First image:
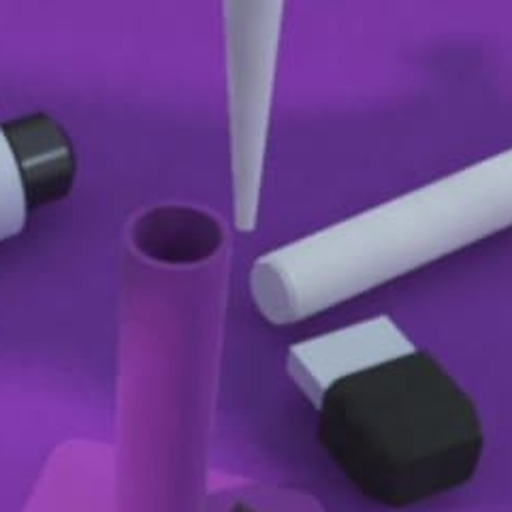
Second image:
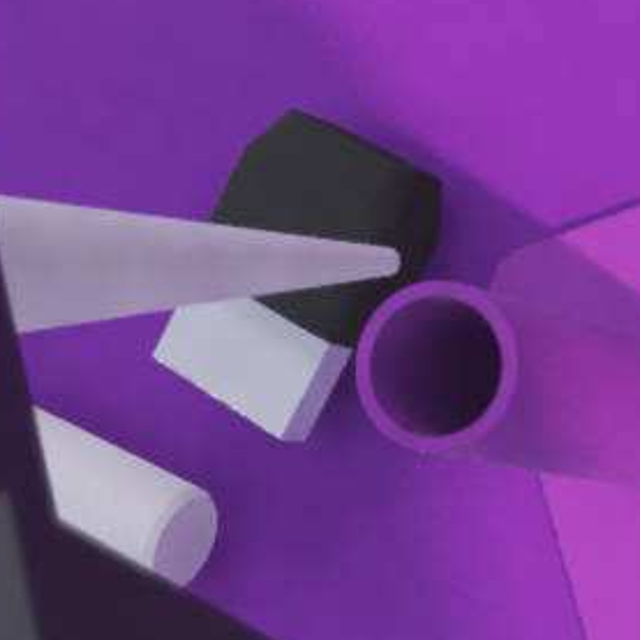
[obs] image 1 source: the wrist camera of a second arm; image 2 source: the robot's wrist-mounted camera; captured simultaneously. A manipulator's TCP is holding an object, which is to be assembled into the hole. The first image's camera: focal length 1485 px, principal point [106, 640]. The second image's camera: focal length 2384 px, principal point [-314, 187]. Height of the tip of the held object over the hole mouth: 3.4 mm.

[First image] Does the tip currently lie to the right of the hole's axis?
Yes

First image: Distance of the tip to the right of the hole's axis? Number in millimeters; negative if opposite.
8.2

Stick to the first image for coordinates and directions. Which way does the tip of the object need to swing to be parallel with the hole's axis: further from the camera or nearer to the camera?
Further

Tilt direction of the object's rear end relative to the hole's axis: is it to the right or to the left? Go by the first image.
Left

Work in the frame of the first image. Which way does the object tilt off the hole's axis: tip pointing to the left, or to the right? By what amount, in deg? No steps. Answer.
4° right

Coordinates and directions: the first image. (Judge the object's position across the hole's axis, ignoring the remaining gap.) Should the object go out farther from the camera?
Yes

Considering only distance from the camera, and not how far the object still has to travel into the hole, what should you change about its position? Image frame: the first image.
Move it farther from the camera
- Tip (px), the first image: [244, 226]
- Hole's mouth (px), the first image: [177, 234]
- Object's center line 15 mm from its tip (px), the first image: [249, 106]
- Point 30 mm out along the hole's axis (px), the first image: [191, 8]
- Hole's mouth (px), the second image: [434, 366]
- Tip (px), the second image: [388, 261]
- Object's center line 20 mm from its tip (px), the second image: [234, 263]
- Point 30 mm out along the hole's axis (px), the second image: [240, 321]
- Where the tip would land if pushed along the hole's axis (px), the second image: [407, 267]
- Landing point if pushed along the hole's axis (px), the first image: [242, 248]
